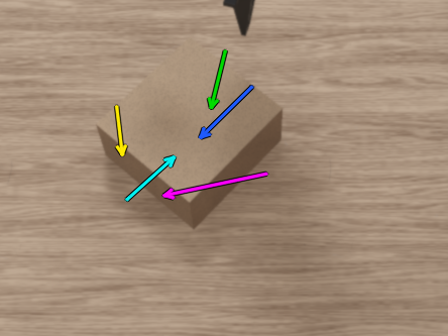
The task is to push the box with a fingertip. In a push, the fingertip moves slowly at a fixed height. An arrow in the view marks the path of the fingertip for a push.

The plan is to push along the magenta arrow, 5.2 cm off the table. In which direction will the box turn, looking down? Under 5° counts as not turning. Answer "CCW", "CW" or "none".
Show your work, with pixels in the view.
The push goes from (266, 173) to (164, 195).
In the view, it goes mostly left.
The center of mass is at (191, 132). Projected to the push's height, it's at (190, 122).
The push's line passes below the center of mass.
Pushing left, below the center of mass, turns it clockwise.
Answer: CW
